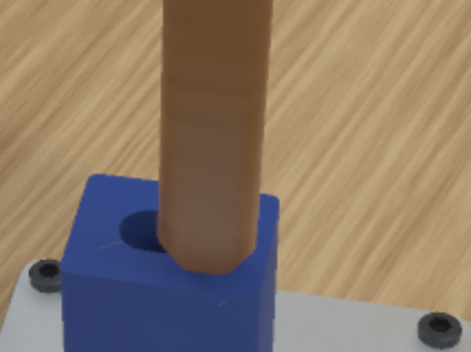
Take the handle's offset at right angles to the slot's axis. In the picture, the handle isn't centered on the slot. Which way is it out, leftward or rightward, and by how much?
Rightward, 4.0 mm
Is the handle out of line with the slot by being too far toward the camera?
Yes
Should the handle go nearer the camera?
No
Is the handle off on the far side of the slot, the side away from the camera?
No
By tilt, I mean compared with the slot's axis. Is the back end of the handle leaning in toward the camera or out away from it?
toward
